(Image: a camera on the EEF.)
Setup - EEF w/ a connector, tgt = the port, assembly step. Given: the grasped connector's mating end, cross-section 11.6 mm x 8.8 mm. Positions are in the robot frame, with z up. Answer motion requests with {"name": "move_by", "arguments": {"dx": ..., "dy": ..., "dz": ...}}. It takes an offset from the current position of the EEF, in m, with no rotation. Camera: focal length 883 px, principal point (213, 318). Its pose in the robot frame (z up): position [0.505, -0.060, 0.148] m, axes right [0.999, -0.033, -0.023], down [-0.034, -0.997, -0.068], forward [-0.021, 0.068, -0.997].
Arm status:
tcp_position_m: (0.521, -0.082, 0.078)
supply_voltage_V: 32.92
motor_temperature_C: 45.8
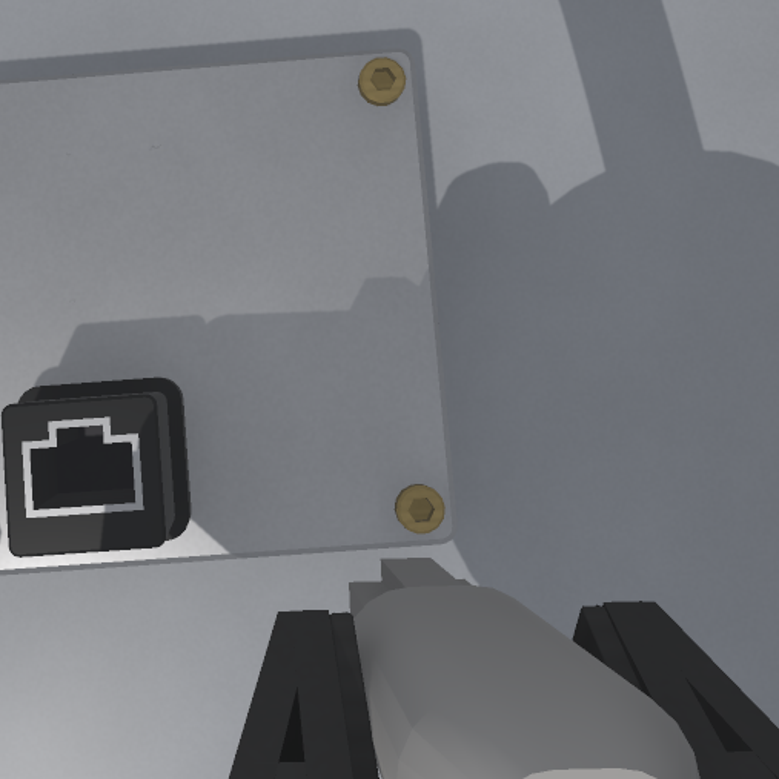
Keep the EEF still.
{"name": "move_by", "arguments": {"dx": 0.000, "dy": 0.000, "dz": 0.000}}
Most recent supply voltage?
32.92 V
